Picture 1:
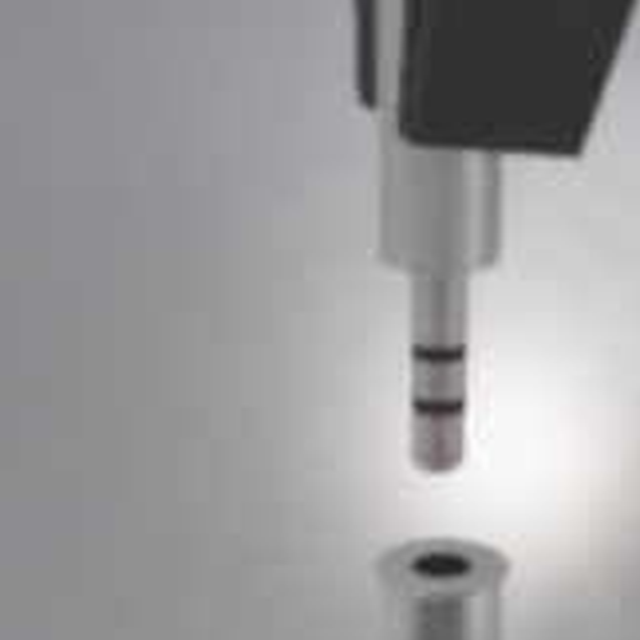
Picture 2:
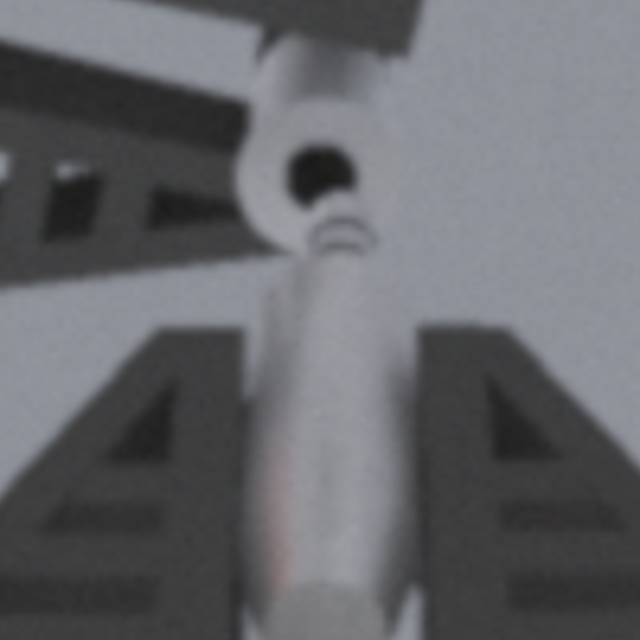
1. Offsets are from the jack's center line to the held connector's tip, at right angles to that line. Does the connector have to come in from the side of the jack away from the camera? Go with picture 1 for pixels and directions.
Yes
